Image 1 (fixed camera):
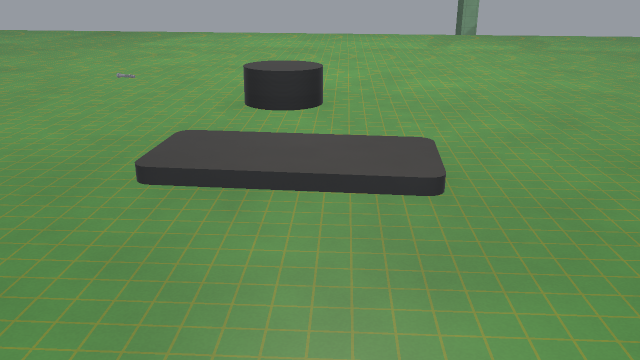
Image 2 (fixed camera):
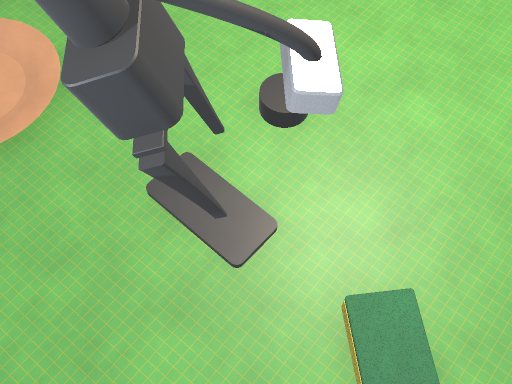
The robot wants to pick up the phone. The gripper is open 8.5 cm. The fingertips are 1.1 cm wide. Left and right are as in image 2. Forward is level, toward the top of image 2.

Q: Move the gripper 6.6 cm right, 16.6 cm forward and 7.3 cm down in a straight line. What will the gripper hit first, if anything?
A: Nothing
